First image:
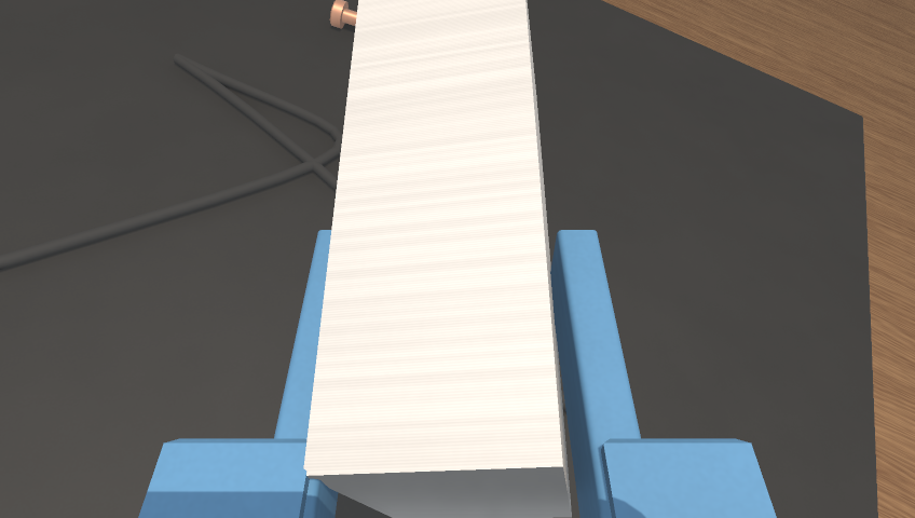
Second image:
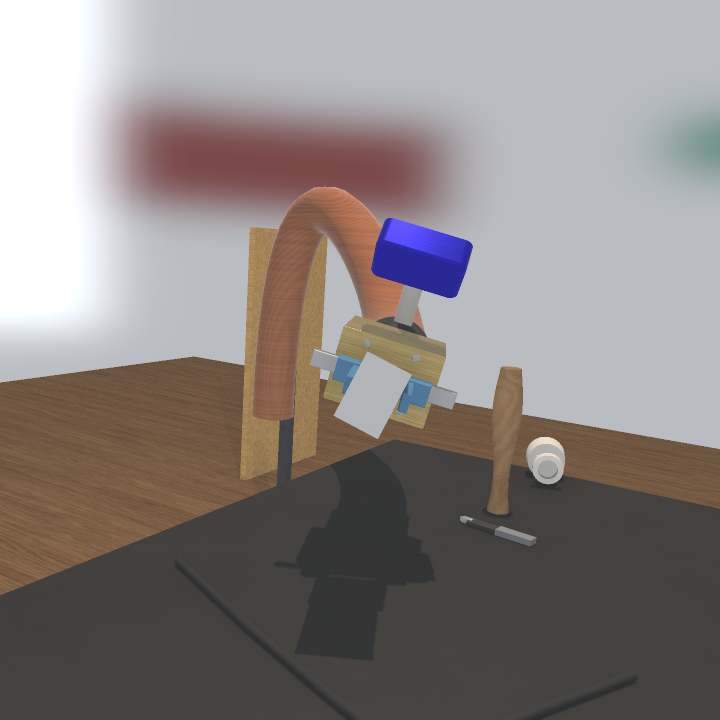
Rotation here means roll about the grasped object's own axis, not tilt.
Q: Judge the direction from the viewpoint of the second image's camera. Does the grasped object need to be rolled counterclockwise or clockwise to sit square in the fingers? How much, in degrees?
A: Counterclockwise, 10 deg
